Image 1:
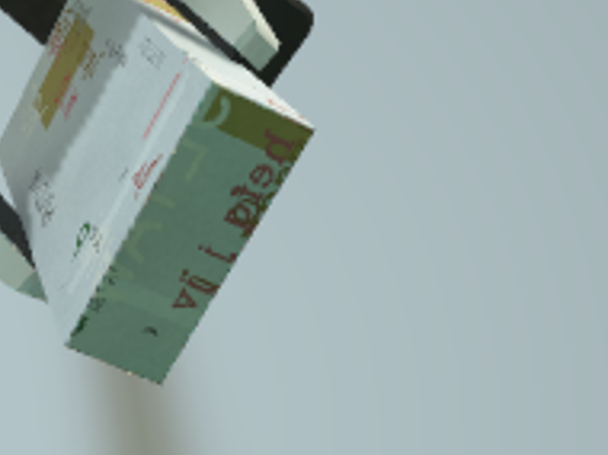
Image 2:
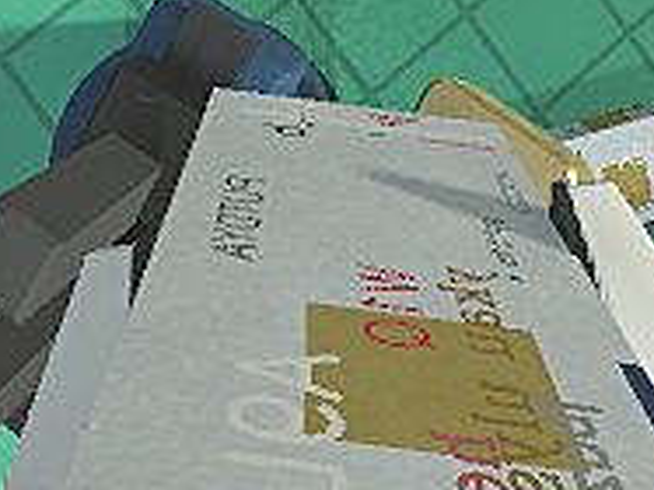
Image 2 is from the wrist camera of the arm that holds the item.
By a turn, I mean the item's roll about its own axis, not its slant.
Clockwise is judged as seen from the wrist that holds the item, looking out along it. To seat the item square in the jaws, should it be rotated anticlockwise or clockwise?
Anticlockwise

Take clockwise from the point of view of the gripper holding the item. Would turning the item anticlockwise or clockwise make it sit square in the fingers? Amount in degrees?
14° anticlockwise

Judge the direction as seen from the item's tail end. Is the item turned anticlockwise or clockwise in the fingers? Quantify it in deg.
14° clockwise
